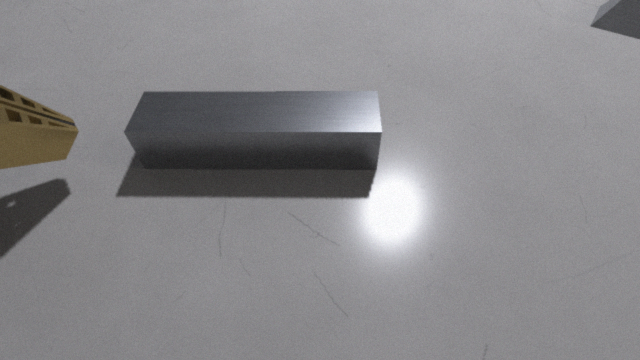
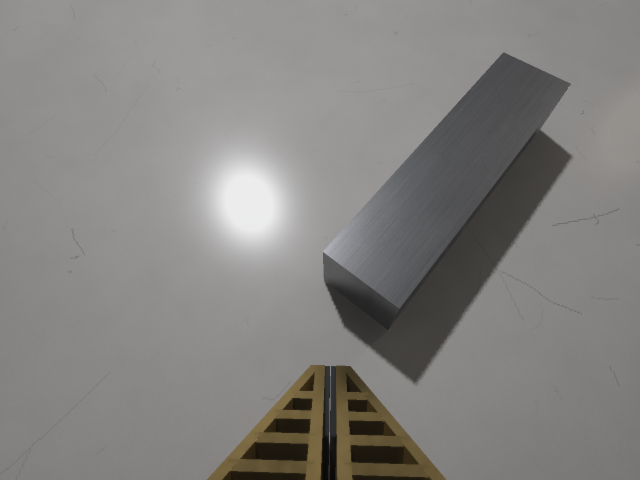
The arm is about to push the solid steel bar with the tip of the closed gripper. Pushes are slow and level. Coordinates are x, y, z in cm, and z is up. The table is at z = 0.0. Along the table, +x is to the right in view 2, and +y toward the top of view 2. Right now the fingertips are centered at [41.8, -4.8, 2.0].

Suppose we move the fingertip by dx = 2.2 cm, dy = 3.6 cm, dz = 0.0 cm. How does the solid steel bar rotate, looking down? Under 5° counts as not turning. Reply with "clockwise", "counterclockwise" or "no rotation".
no rotation

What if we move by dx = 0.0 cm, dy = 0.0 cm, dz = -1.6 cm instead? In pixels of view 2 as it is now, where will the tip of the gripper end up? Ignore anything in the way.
[330, 395]

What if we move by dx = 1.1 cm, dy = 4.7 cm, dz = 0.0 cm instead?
[361, 245]
